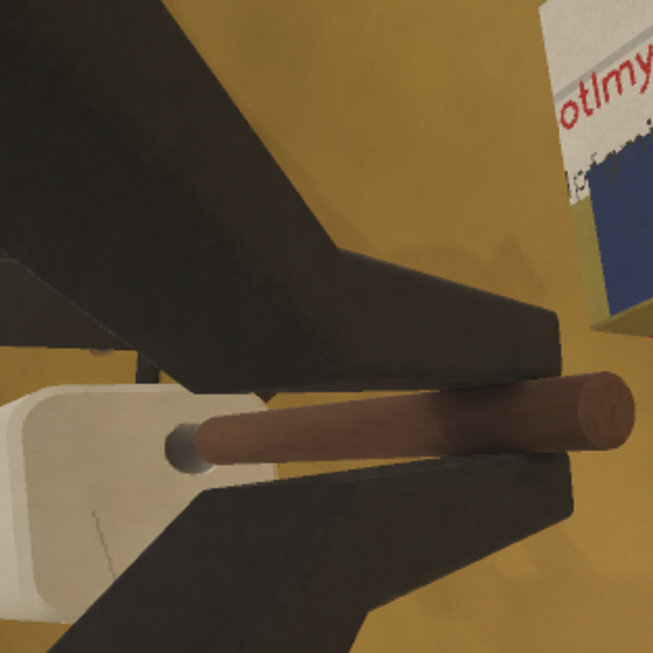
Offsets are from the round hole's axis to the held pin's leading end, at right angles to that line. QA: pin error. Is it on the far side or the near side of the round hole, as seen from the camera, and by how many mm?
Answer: Near side, 6.5 mm
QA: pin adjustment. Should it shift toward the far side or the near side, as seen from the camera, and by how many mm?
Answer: Far side, 6.5 mm
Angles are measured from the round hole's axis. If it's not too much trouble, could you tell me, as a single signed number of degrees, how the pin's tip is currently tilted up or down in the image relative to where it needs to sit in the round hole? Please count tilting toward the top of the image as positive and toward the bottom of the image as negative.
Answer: +4°
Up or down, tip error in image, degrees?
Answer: Up 4°
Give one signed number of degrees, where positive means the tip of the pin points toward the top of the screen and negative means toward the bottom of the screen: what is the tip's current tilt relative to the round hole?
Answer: 4
